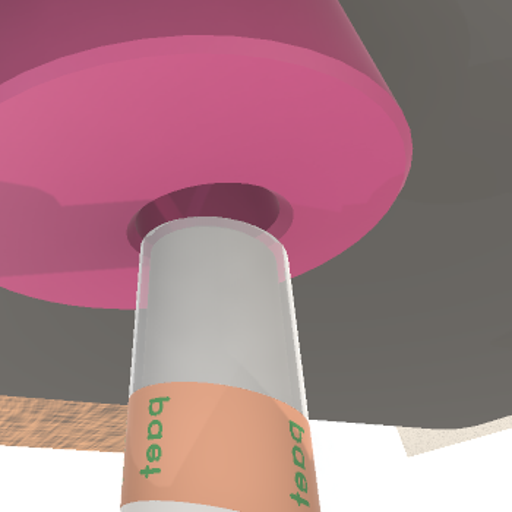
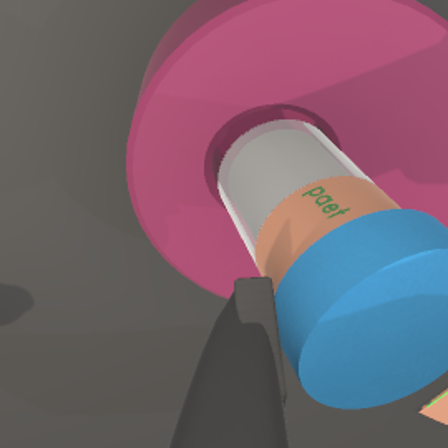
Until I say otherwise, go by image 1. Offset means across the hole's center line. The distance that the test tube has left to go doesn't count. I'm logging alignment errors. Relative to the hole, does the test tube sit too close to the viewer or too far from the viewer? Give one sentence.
It sits too far from the viewer.
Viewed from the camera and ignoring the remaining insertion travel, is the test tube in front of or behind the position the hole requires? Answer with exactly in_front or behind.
behind
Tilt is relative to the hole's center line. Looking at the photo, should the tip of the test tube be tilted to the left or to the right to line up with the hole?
To the left.
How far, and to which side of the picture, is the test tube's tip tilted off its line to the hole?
10° to the right
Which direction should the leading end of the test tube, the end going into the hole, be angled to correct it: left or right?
left
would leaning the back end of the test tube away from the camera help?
yes
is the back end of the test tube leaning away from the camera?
no
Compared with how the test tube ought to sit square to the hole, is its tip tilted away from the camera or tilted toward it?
Away from the camera
